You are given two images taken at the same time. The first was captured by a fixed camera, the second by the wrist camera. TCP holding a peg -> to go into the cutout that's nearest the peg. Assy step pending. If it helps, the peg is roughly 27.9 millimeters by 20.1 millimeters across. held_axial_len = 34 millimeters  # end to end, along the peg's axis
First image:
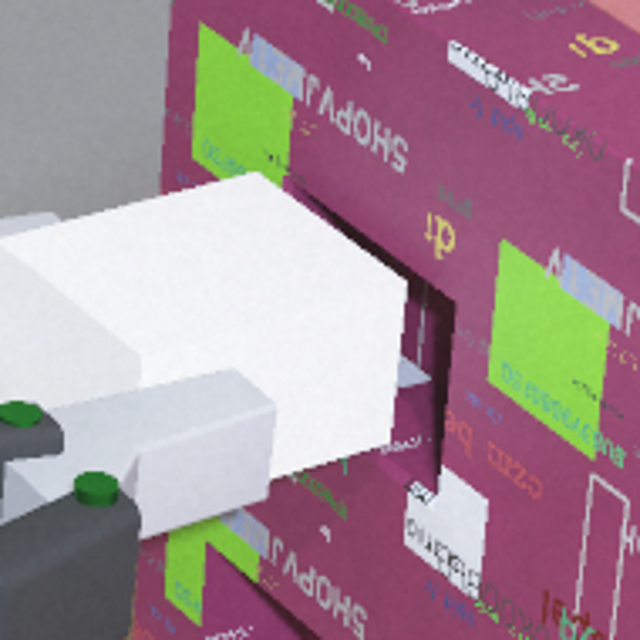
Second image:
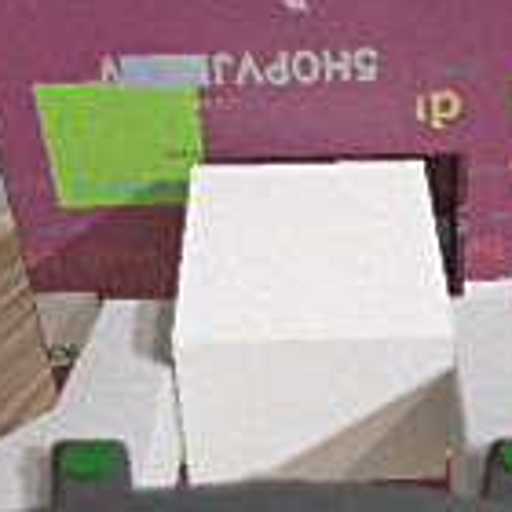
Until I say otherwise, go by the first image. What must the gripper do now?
Move the peg 5 mm down in the image. Then slide it straight in.
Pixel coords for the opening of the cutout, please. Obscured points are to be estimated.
[358, 341]
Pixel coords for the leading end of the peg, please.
[322, 306]
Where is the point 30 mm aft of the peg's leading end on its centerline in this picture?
[95, 370]
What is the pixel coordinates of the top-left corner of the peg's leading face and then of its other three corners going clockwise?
[256, 171], [407, 282], [389, 442], [242, 329]
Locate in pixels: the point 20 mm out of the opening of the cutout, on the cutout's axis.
[205, 380]
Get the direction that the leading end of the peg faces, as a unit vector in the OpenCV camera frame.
[0.80, -0.26, 0.54]
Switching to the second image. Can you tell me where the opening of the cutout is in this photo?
[336, 243]
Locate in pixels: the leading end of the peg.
[310, 233]
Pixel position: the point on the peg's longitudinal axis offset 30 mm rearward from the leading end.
[315, 388]
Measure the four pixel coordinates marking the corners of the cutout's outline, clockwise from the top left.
[205, 166], [460, 159], [455, 312], [224, 318]
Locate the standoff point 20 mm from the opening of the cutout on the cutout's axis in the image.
[335, 337]
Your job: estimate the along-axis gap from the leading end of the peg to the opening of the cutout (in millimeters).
3 mm
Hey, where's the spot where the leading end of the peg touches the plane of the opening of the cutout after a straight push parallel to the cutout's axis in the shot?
[310, 220]
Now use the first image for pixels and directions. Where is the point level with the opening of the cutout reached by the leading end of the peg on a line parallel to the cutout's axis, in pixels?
[344, 300]
